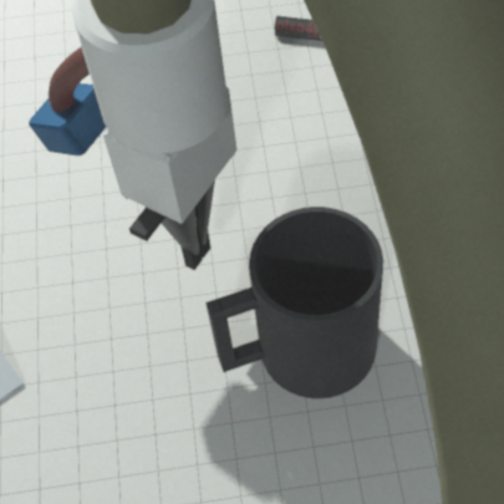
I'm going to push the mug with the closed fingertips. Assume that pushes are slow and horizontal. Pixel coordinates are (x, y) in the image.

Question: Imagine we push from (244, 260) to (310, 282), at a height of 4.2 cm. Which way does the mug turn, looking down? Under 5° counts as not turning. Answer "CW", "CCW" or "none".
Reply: CW
